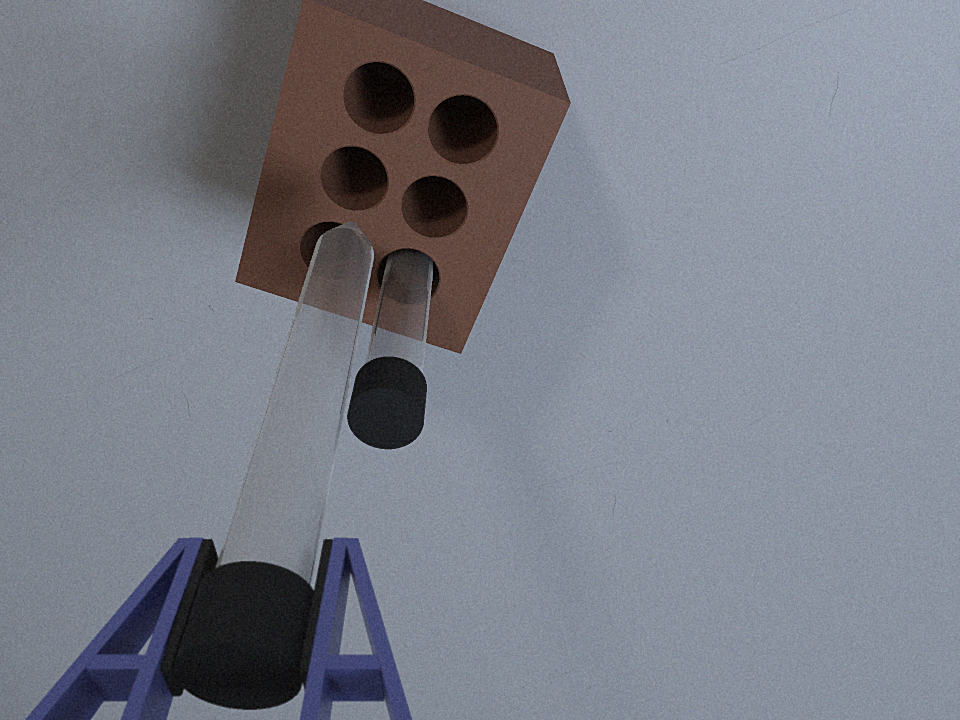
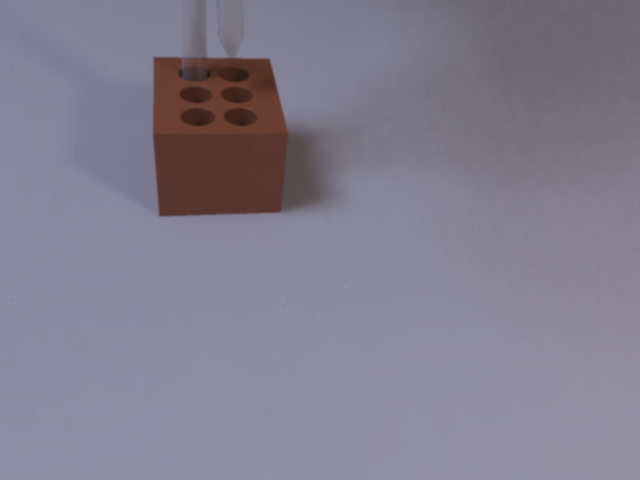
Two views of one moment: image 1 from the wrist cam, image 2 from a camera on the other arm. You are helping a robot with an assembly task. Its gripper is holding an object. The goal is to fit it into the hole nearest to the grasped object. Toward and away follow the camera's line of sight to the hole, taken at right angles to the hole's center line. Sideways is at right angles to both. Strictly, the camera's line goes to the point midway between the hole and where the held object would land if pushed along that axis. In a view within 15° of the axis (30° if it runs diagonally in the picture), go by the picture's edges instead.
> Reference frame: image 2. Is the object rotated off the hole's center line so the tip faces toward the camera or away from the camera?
Toward

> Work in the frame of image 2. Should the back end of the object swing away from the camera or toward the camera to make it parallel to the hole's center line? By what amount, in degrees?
Toward, 5 degrees

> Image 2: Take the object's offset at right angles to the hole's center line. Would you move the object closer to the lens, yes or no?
Yes

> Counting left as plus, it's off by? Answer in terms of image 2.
3.2 mm

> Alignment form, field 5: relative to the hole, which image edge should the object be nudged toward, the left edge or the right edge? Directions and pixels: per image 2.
Right edge

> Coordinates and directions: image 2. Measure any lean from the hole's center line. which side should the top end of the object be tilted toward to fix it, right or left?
right
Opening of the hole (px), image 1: [353, 179]
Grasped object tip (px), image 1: [351, 227]
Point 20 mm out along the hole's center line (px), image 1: [342, 211]
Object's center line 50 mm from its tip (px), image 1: [317, 364]
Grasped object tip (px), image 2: [231, 57]
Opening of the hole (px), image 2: [237, 94]
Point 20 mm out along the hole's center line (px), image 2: [238, 58]
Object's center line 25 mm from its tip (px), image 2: [230, 7]
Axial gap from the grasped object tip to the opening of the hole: 18.5 mm
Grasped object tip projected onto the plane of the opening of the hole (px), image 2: [230, 90]
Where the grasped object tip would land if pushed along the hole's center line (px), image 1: [360, 197]
